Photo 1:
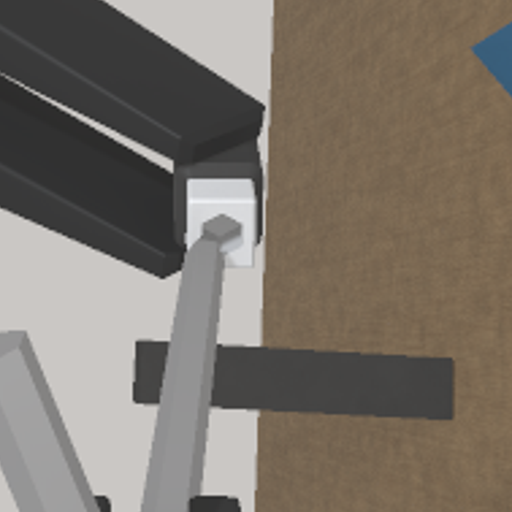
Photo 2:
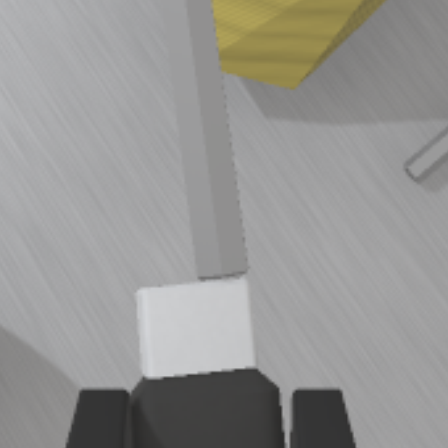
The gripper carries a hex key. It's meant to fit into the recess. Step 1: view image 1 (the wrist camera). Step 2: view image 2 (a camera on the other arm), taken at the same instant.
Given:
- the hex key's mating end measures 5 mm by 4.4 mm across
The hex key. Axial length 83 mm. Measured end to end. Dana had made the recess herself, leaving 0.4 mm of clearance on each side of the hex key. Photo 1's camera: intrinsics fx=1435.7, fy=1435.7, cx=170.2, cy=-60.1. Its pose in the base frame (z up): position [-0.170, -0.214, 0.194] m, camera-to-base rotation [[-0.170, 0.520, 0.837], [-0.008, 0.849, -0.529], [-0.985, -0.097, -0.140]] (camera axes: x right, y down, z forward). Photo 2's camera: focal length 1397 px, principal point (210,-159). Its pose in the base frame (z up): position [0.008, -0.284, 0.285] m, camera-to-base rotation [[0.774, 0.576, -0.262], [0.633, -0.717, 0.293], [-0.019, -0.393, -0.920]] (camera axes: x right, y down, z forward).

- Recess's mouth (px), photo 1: (221,235)
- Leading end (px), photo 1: (205,255)
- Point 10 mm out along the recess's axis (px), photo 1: (225,271)
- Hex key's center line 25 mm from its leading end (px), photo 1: (192,346)
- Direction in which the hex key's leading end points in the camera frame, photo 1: [0.08, -0.17, 0.98]
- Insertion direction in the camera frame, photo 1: [-0.01, -0.22, 0.97]
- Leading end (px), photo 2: (223,275)
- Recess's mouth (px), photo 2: (191,283)
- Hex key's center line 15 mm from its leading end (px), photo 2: (199,98)
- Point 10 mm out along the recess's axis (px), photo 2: (180,165)
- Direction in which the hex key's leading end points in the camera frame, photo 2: [0.14, 0.97, -0.20]
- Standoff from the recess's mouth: 0.4 mm
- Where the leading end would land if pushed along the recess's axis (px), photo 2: (224,280)
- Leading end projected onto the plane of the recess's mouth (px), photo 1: (205,254)
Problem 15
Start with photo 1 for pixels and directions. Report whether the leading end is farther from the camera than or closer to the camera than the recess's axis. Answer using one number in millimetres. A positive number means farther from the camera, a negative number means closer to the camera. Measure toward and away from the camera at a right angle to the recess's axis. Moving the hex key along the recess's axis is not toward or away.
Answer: +2.4
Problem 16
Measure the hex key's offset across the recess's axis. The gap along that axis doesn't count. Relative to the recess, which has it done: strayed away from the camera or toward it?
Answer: away
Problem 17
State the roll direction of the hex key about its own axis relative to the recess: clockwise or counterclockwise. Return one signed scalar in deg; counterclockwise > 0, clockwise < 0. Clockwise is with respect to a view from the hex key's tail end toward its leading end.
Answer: +21.5
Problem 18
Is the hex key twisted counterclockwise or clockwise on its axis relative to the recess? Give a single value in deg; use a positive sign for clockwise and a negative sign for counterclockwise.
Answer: -21.5
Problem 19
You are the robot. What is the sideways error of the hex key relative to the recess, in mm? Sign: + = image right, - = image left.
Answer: -2.3 mm
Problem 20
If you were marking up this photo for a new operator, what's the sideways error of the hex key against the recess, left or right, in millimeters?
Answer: Left, 2.3 mm
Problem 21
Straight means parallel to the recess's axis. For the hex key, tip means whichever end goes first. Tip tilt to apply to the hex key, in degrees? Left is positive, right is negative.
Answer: +4.6°
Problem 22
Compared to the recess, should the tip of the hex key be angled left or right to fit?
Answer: Left.
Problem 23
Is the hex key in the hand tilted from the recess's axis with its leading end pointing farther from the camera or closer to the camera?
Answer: Farther
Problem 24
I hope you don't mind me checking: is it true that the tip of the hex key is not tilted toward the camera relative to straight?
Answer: Yes
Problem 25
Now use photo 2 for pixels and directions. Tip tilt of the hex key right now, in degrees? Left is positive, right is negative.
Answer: -2.3°
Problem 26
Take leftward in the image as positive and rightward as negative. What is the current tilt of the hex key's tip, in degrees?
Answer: -2.3°
